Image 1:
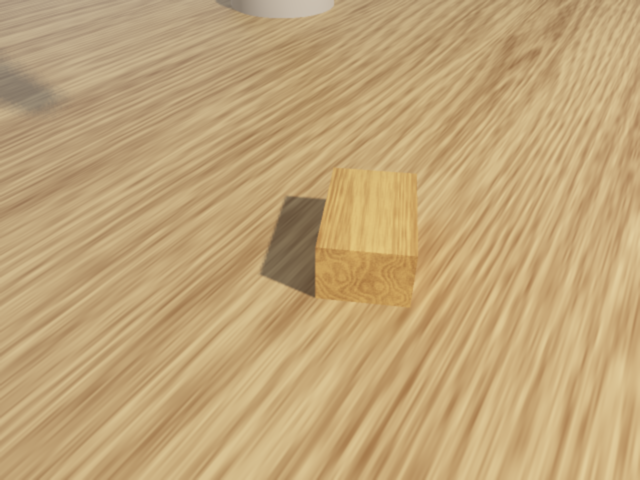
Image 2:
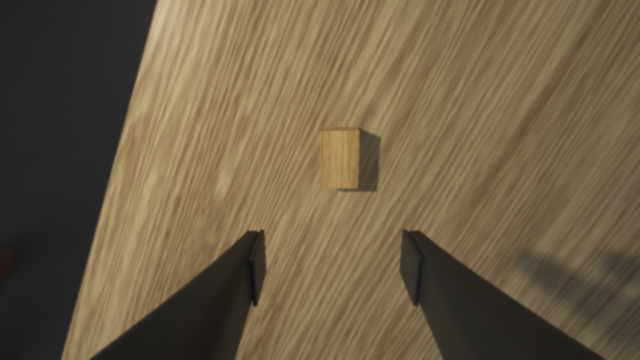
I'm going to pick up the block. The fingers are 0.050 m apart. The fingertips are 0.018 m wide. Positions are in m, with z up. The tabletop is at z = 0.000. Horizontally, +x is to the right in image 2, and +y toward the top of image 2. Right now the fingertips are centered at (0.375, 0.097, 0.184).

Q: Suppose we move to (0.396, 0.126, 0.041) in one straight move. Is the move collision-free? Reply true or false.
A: true

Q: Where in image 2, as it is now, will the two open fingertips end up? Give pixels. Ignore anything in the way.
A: (320, 119) and (387, 119)

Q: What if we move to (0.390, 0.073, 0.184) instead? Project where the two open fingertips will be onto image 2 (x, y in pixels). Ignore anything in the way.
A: (306, 303) and (433, 303)

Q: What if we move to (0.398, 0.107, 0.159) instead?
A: (325, 200) and (440, 200)

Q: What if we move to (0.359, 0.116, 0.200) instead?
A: (199, 220) and (363, 220)
